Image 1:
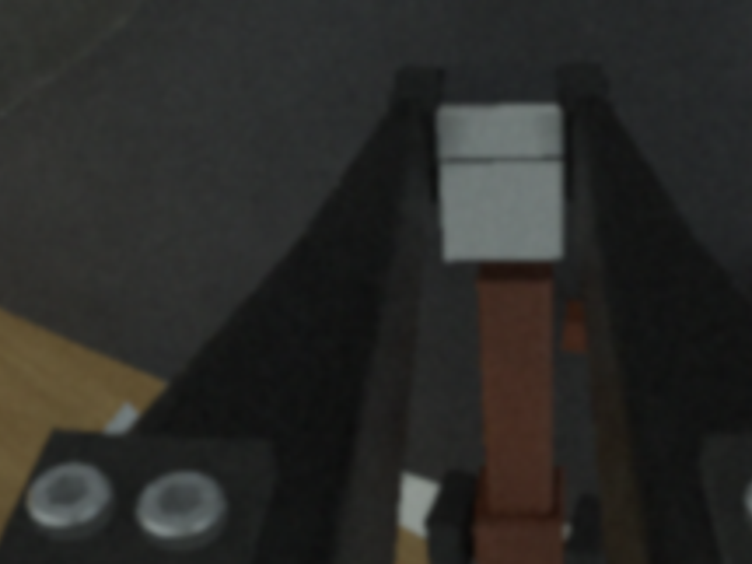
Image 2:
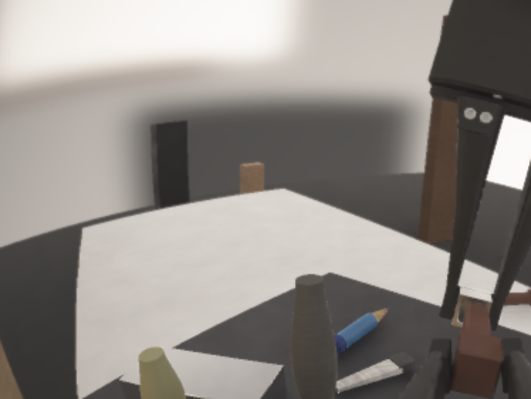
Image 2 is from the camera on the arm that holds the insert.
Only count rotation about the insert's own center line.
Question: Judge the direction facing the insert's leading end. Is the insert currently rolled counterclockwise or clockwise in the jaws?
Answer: counterclockwise
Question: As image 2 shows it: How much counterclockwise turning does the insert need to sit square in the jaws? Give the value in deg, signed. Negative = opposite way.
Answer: +14
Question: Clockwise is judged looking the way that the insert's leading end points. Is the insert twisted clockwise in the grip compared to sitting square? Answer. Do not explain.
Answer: yes
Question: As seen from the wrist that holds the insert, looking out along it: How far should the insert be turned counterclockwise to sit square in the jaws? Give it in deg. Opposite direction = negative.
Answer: +14
